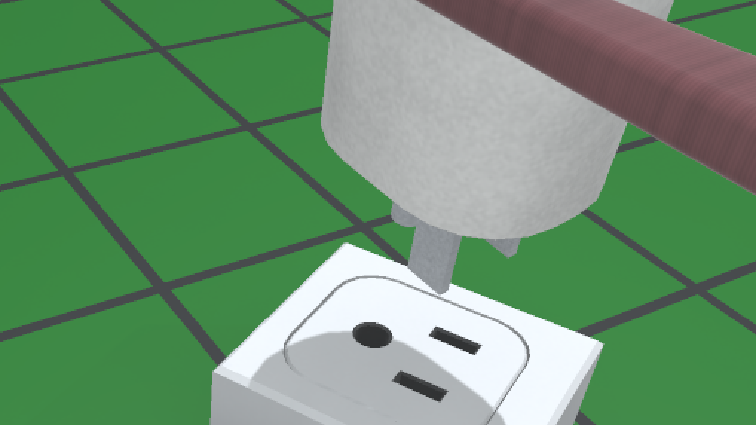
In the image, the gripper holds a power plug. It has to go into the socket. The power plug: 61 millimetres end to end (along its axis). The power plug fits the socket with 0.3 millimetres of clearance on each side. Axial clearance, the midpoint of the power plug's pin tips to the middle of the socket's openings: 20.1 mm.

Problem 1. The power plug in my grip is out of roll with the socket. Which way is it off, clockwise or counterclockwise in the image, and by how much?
Clockwise, by 21°.
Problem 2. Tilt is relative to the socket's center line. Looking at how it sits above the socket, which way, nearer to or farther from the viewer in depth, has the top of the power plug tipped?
Toward the viewer
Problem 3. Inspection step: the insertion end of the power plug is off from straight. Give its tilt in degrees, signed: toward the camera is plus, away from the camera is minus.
-8°
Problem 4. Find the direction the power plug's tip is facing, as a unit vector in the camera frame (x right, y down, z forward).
[-0.01, 0.65, 0.76]
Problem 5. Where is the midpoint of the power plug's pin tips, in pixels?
(435, 241)
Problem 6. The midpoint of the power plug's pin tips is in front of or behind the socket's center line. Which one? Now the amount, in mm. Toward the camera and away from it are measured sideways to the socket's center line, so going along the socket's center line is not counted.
0 mm
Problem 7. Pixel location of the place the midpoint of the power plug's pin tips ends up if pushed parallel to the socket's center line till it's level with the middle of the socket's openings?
(411, 351)
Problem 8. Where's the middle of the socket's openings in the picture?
(406, 349)
